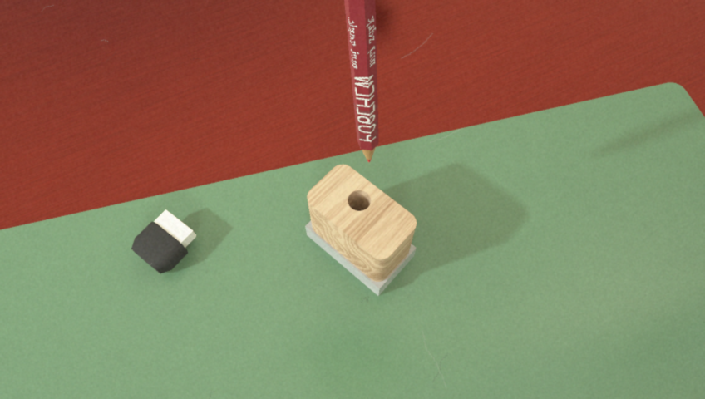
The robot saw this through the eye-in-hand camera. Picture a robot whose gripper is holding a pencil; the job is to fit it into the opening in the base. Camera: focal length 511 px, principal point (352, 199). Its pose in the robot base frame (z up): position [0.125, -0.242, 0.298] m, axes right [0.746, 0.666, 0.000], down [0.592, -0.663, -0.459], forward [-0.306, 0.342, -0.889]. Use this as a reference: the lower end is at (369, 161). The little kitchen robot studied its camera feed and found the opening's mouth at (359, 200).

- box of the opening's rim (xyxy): [347, 190, 371, 211]
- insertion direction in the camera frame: [0.00, 0.46, 0.89]

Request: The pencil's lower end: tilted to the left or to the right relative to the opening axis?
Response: right

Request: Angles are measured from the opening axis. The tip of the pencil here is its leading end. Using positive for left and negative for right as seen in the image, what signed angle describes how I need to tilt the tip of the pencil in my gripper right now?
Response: 3.4°

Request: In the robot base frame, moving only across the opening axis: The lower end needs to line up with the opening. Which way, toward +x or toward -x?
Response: -x
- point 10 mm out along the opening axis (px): (359, 191)
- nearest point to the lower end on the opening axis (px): (360, 157)
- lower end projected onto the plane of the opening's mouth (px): (366, 204)

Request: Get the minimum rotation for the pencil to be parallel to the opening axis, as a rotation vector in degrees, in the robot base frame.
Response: [-2, 2, 0]
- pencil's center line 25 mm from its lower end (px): (367, 130)

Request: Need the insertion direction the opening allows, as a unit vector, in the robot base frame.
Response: [0.00, 0.00, -1.00]
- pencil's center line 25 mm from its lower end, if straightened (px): (370, 130)
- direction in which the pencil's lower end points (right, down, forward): [0.06, 0.46, 0.89]
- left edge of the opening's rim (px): (347, 200)

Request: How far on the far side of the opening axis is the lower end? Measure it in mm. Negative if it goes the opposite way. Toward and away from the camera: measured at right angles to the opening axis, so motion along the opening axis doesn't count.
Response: -2

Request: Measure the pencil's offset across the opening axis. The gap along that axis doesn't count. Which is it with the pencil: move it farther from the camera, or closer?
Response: Move it farther from the camera, 2 mm.
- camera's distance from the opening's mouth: 27.8 cm
